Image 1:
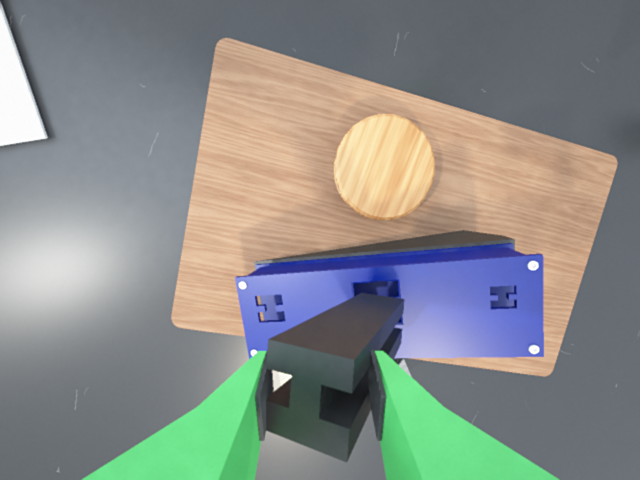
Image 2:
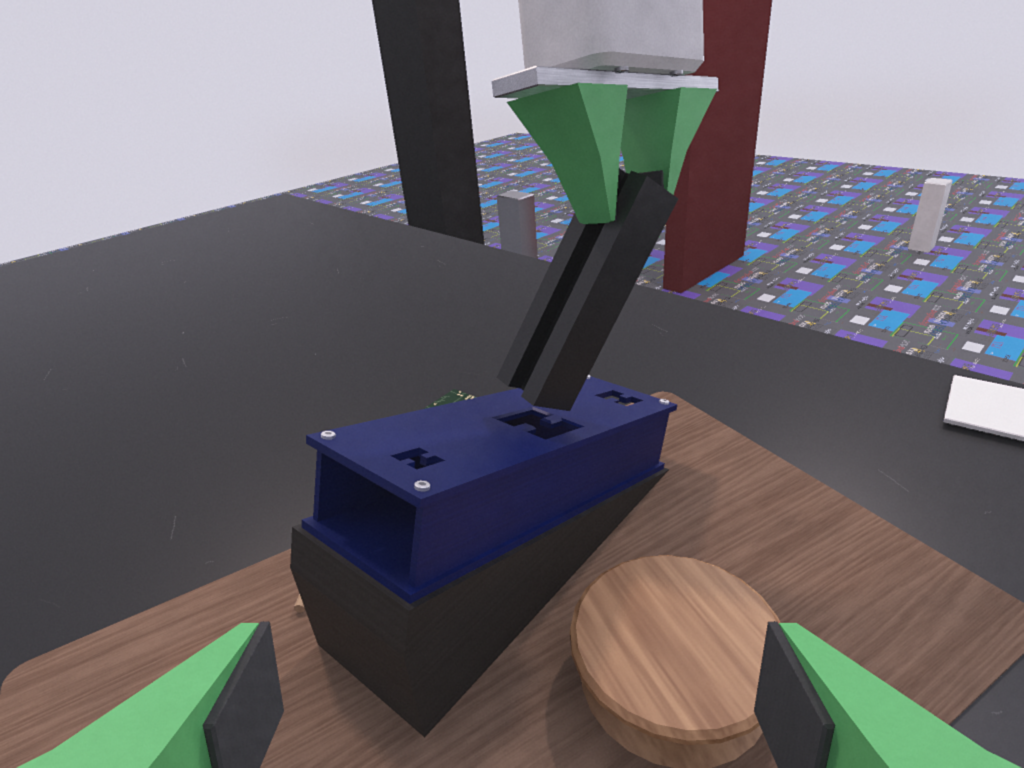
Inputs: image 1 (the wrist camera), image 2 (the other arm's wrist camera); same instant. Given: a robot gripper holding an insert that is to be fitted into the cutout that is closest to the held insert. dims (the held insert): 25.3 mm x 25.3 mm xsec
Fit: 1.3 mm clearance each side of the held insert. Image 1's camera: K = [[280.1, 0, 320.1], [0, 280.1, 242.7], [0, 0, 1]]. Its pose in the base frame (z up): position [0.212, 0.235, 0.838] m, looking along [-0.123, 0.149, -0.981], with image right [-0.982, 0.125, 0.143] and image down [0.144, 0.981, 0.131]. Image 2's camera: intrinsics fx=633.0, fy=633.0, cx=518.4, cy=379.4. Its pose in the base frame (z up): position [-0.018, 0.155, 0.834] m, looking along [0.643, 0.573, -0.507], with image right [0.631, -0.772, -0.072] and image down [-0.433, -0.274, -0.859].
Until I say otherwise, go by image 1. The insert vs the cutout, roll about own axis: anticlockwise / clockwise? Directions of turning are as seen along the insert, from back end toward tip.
Clockwise
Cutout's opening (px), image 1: [377, 303]
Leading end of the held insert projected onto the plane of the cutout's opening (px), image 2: [529, 420]
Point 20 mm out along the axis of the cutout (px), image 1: [377, 317]
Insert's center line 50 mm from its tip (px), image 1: [357, 341]
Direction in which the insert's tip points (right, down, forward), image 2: [-0.42, 0.88, 0.23]
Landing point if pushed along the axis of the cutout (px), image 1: [380, 309]
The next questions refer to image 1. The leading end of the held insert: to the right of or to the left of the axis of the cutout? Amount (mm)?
Right, 2.0 mm
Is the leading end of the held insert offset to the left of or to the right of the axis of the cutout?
Right
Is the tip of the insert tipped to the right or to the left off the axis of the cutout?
Right
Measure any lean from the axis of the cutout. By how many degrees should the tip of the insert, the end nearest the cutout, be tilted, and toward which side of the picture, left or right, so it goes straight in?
12.1° to the left
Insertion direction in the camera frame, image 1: [0.19, -0.17, 0.97]
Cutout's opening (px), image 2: [538, 421]
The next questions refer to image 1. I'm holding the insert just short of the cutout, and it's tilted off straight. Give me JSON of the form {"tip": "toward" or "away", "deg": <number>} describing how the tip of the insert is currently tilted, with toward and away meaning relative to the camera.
{"tip": "away", "deg": 12.2}
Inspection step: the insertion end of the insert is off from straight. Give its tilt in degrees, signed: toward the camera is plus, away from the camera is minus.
-12.2°
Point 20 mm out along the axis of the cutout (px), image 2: [545, 378]
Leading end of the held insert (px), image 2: [533, 394]
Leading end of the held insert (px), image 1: [380, 317]
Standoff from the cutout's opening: 12.0 mm
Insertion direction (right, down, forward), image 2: [-0.14, 0.95, 0.27]
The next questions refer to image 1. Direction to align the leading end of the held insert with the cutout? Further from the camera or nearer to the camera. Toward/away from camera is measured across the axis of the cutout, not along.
Nearer
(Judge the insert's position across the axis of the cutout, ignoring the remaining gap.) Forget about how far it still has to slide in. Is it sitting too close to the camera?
No
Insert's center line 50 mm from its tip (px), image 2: [584, 291]
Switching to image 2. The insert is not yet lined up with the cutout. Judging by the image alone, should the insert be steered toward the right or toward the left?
Toward the right
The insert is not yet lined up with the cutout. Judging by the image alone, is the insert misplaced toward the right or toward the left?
Toward the left
